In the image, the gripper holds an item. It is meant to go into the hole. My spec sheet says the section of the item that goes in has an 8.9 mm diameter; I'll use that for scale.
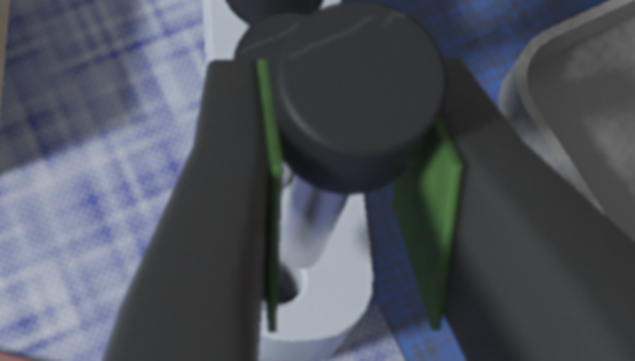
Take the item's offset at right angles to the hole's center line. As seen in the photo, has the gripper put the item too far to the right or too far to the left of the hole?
It has put it too far to the right.
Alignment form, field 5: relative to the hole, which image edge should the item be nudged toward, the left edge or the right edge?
Left edge
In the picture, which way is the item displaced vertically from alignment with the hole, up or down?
Up
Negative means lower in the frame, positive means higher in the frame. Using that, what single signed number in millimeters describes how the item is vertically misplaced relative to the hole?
+2.3 mm
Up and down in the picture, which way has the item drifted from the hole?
Up
